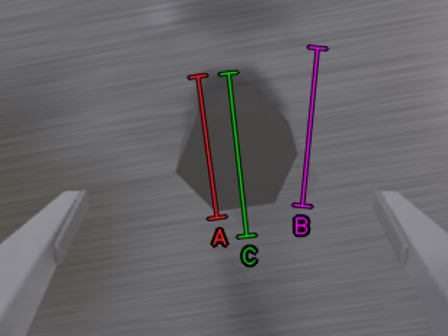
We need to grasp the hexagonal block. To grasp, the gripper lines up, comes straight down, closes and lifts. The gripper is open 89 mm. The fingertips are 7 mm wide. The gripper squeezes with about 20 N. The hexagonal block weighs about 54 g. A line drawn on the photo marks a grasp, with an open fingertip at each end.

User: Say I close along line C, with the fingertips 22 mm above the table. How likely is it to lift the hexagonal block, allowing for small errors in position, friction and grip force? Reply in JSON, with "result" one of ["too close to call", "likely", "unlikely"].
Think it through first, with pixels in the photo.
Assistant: Open fingertips: (228, 73) and (246, 236)
Way in: clear.
The fingers overlap it by 6 mm from their tips.
Width at the pads: 49 mm
Once gripped, the pads press on it head-on.
Weight: about 54 g
Center of mass: (235, 145), 1 mm horizontally from the middle of where it's gripped
The pads can hold that.
Answer: {"result": "likely"}
